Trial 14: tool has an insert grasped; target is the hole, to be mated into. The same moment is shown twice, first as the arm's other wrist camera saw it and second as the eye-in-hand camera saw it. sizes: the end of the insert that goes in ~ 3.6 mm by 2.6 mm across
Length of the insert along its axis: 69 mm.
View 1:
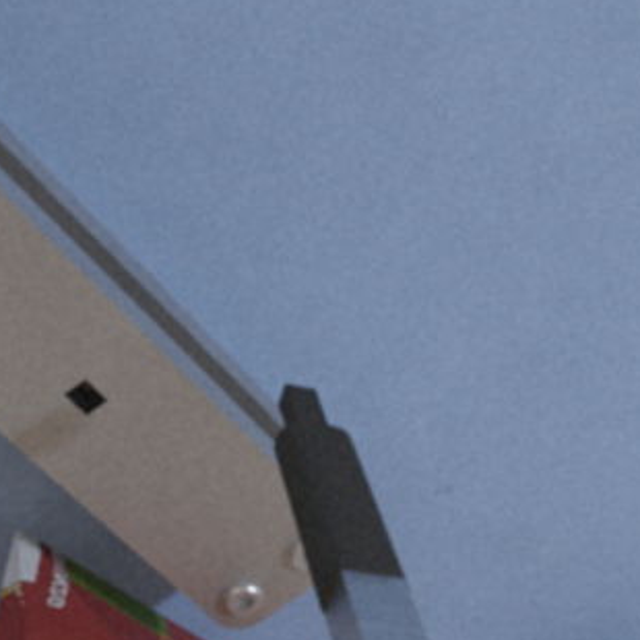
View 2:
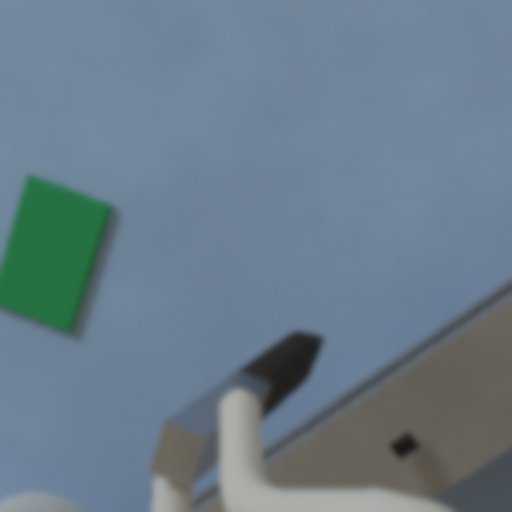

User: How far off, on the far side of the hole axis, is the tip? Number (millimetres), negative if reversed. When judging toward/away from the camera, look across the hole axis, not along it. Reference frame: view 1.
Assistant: -13.2
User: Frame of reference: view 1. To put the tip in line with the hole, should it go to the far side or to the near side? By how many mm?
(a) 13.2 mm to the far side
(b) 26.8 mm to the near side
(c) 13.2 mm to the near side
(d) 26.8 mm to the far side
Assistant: a
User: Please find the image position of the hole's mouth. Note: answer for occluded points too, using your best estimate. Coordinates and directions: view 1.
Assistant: (85, 397)
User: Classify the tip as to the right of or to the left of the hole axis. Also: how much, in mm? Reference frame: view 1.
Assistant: right, 23.9 mm
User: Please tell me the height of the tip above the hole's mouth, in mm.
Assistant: 24.2 mm
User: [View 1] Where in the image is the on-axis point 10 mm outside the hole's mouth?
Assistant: (84, 444)
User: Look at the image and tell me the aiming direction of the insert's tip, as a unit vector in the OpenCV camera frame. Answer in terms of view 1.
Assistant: [-0.34, -0.30, 0.89]
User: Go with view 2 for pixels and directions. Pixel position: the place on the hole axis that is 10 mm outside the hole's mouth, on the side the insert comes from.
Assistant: (403, 463)
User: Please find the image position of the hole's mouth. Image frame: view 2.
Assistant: (404, 445)
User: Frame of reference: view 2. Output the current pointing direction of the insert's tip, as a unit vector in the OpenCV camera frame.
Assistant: [0.28, -0.19, 0.94]
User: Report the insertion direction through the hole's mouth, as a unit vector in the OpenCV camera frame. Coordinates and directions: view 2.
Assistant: [0.16, -0.24, 0.96]
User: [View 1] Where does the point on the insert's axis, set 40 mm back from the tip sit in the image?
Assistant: (364, 596)
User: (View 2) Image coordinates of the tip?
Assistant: (313, 345)
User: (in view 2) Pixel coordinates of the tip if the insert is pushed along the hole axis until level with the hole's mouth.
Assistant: (325, 314)
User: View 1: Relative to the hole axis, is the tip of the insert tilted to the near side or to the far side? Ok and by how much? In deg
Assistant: far side, 7°
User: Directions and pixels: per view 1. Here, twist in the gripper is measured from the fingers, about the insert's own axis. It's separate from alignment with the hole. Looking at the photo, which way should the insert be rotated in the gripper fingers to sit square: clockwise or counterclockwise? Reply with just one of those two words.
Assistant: clockwise
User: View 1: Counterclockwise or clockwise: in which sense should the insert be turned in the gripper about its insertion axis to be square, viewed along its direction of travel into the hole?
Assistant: Clockwise
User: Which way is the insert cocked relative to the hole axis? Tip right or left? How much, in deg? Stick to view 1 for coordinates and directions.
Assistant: left, 3°
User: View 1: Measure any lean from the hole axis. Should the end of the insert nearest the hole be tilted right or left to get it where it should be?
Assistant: right
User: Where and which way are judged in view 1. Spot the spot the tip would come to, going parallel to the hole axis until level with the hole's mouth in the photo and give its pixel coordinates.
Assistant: (277, 287)
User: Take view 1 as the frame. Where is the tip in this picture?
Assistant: (296, 395)
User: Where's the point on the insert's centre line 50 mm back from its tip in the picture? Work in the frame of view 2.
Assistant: (226, 415)
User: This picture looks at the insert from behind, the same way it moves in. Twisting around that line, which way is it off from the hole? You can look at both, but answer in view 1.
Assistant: Counterclockwise.
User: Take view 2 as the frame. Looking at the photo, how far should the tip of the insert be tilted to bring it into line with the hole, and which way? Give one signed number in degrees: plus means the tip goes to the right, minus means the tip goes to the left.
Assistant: -7°
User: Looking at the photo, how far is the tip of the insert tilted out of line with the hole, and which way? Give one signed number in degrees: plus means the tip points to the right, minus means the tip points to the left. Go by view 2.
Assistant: 7°
